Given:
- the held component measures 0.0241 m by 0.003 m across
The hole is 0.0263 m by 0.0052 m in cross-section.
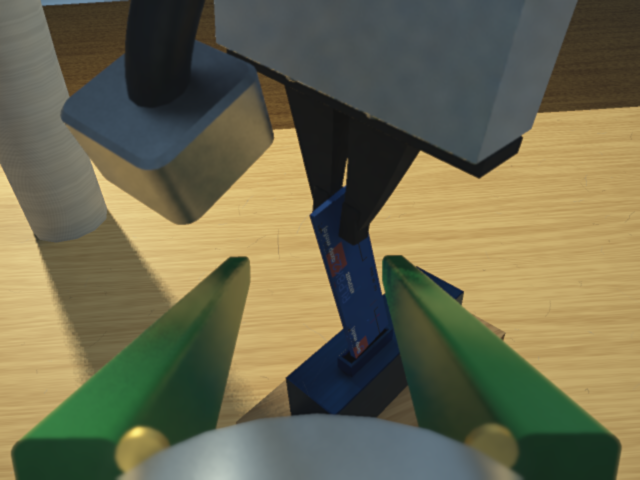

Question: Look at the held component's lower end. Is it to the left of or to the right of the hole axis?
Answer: right
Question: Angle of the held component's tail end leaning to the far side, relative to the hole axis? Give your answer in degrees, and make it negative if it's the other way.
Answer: -1
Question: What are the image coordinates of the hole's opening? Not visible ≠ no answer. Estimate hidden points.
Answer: (365, 342)
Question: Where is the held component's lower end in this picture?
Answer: (370, 339)
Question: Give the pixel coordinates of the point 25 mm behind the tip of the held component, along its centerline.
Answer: (361, 303)
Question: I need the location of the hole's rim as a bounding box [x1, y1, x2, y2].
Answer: [342, 324, 387, 362]
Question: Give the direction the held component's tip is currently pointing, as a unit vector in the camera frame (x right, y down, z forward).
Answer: [0.22, 0.75, 0.62]
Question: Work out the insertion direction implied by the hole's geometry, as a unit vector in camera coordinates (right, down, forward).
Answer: [0.04, 0.77, 0.63]
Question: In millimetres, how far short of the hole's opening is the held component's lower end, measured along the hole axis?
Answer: 1.8 mm
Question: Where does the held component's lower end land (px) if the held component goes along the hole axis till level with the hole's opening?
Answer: (370, 342)
